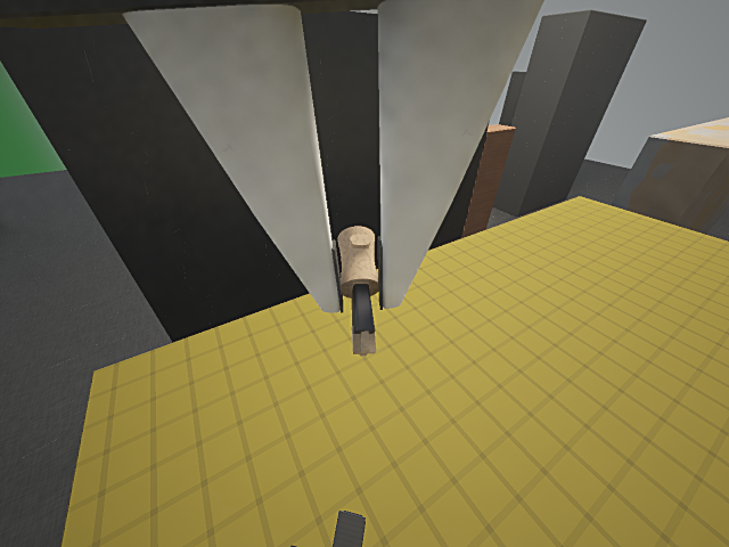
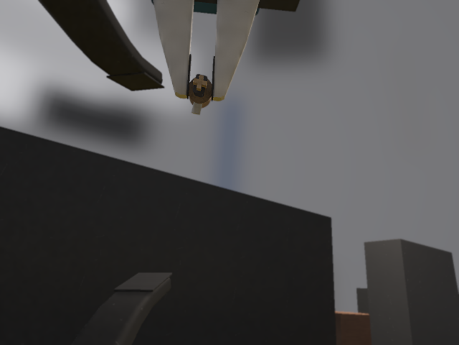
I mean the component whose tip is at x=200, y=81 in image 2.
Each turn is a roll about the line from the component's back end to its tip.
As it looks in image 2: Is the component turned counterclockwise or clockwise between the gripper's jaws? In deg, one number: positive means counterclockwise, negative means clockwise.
-10
